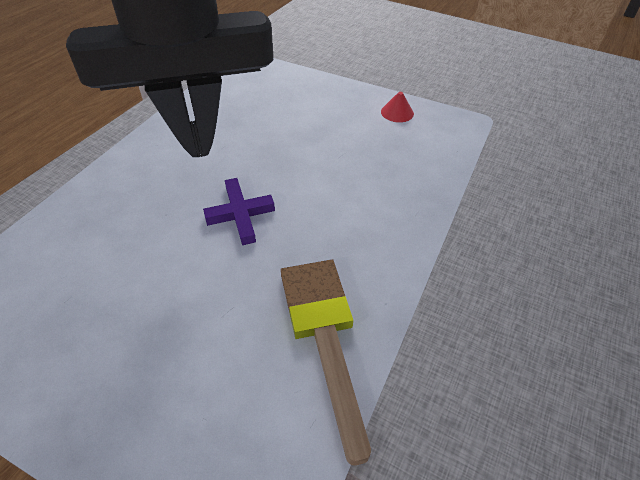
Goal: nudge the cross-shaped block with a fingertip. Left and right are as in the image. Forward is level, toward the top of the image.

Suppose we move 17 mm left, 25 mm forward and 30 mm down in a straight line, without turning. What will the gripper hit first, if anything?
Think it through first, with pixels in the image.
Path of the gripper's tip: [200, 155] to [193, 162]
Height above the table: 84 mm to 54 mm
Nothing is in the way.
Answer: Nothing
